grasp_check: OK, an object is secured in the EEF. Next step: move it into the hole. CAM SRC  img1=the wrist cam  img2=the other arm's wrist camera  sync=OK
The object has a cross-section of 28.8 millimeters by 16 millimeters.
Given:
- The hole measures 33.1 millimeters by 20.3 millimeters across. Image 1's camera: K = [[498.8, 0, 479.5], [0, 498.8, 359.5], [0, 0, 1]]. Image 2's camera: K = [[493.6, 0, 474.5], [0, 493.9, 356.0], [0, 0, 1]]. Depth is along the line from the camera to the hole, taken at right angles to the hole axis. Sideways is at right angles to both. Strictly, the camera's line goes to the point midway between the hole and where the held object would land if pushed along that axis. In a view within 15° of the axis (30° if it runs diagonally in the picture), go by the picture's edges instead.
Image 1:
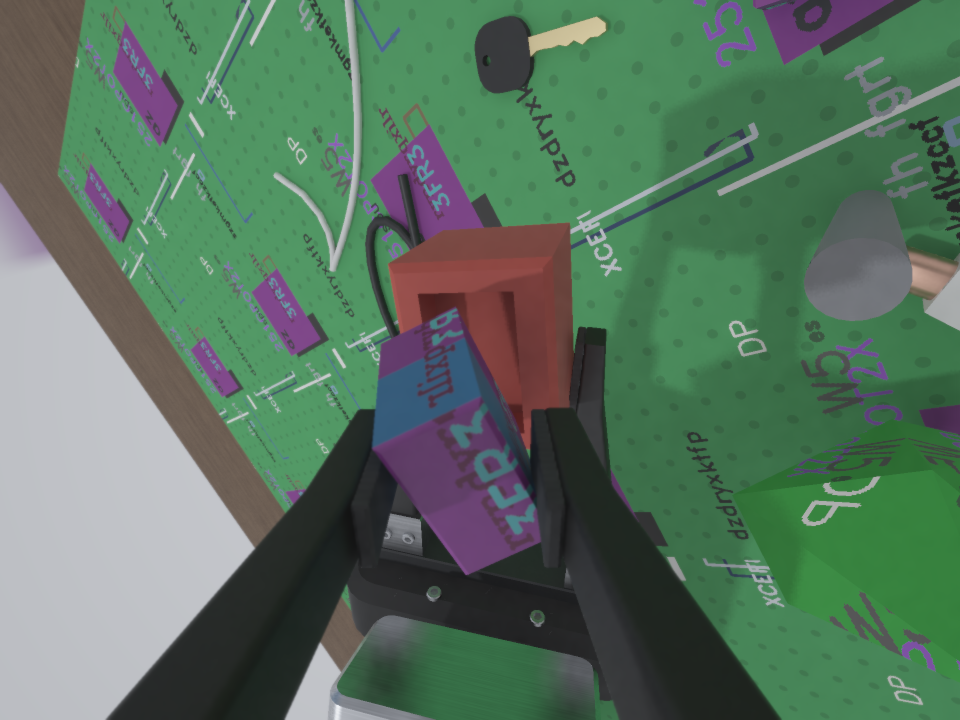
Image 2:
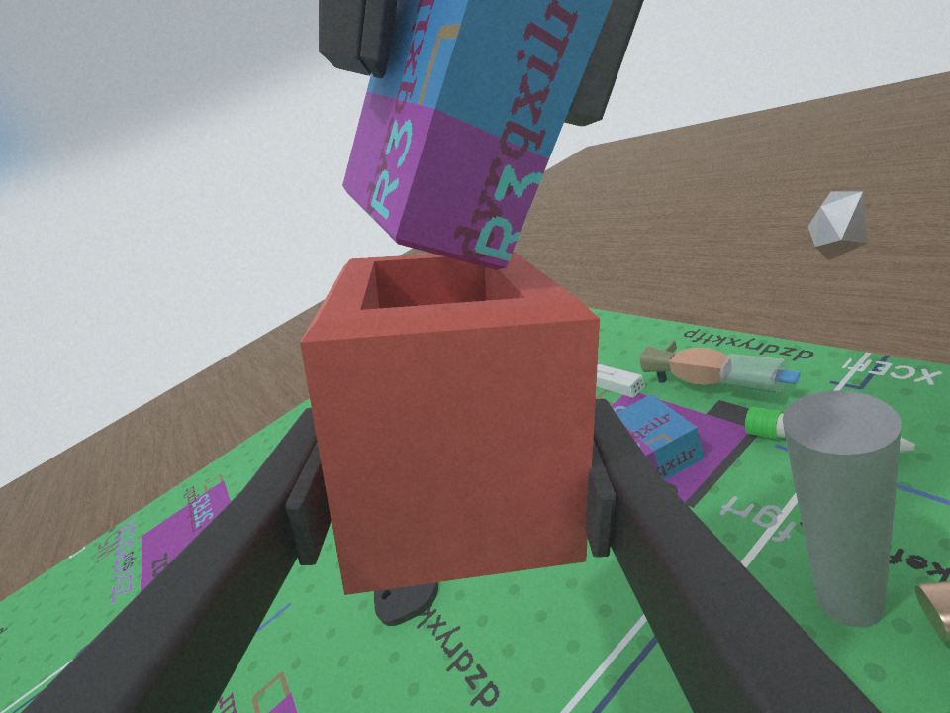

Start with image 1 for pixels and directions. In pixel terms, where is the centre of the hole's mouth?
(473, 366)

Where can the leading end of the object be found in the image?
(451, 381)

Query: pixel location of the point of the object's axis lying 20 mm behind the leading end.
(462, 438)

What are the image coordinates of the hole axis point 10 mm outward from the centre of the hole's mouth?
(459, 387)

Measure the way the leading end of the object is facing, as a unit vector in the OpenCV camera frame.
[-0.14, -0.45, 0.88]

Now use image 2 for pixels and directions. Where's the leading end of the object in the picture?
(414, 228)

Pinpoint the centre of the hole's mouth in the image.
(435, 276)

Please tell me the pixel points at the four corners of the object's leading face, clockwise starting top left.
(347, 193), (426, 217), (495, 270), (397, 244)

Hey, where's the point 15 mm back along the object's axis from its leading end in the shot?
(448, 123)

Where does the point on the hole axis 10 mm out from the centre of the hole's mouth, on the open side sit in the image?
(431, 208)

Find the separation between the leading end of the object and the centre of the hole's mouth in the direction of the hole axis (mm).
7.3

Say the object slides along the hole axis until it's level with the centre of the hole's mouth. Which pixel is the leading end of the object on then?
(418, 277)

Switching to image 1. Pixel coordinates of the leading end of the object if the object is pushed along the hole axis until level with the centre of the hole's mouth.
(461, 365)

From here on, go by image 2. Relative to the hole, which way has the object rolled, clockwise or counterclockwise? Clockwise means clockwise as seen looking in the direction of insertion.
Counterclockwise

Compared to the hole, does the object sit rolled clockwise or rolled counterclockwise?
Counterclockwise

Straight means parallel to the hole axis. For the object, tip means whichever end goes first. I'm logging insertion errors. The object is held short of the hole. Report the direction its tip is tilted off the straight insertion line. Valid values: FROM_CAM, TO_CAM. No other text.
FROM_CAM

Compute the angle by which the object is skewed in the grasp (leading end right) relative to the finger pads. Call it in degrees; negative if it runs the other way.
-8.7

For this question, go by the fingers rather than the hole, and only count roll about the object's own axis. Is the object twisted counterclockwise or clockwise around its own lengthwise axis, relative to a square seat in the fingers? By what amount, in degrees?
24.0 deg counterclockwise

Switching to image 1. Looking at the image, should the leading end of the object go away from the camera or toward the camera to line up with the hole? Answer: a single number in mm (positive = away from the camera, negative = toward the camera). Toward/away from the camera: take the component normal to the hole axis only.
-1.4

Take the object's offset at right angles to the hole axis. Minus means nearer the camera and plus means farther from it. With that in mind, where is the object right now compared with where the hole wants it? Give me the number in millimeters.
+1.4 mm

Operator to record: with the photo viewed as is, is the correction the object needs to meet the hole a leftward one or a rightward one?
Rightward
